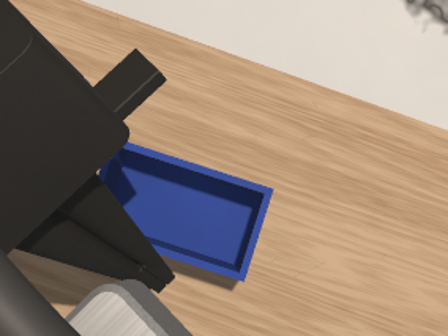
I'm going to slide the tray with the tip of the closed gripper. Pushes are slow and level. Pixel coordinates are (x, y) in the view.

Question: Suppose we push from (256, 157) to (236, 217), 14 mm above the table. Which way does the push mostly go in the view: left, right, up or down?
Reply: down

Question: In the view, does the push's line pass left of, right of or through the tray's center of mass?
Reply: Right of it

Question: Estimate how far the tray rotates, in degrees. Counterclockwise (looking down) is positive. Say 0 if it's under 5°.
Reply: -24
